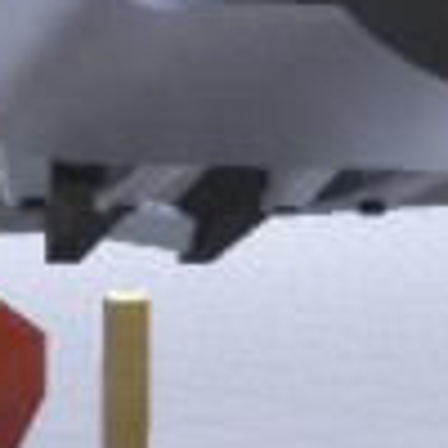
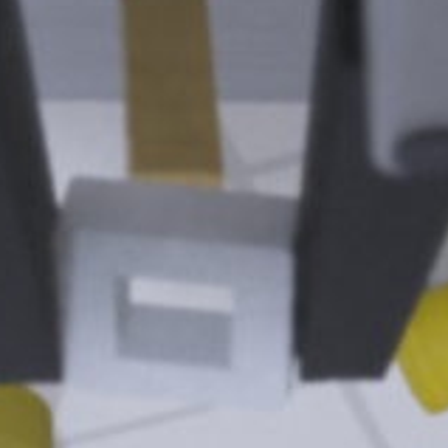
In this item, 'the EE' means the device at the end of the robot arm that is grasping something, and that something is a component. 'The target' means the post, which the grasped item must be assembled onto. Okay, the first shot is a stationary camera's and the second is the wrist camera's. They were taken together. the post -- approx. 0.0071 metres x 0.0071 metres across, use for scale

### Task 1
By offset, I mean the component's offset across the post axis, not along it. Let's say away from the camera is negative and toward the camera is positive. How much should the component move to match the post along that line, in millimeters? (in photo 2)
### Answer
-3.4 mm

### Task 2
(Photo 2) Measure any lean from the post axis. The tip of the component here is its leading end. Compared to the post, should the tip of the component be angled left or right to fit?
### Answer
Left.

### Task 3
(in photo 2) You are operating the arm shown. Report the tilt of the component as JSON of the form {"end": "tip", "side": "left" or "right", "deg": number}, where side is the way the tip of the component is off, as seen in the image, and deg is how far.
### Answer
{"end": "tip", "side": "right", "deg": 12}

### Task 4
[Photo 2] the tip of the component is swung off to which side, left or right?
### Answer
right

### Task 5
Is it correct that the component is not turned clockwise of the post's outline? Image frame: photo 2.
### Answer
Yes

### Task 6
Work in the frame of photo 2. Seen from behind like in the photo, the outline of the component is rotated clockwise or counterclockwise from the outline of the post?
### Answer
counterclockwise
